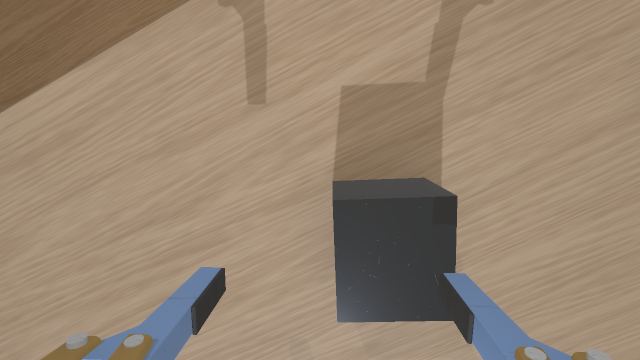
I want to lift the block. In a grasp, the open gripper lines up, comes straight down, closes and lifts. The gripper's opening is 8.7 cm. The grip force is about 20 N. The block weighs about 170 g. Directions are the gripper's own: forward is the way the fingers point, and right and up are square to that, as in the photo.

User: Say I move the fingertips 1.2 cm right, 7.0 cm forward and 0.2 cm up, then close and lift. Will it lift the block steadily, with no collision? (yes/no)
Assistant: no
